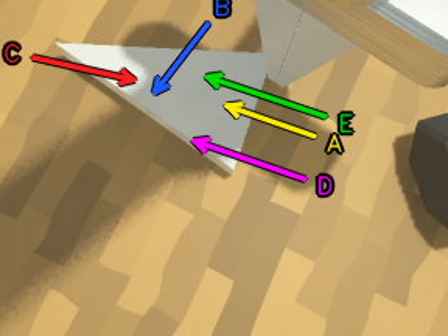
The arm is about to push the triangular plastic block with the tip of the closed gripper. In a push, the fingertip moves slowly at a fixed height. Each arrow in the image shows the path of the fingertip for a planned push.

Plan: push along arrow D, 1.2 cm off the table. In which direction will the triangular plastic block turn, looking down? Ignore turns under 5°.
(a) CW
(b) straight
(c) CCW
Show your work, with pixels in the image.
The push goes from (304, 179) to (194, 141).
In the image, it goes mostly left.
The center of mass is at (186, 92).
The push's line passes below the center of mass.
Pushing left, below the center of mass, turns it clockwise.
Answer: a
